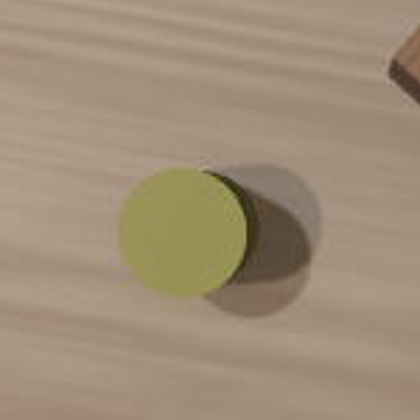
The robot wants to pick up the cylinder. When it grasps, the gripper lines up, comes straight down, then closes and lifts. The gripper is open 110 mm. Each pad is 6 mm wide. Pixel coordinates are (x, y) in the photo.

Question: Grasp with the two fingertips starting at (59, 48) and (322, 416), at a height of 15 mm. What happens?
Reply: It's held firmly, and lifts cleanly.
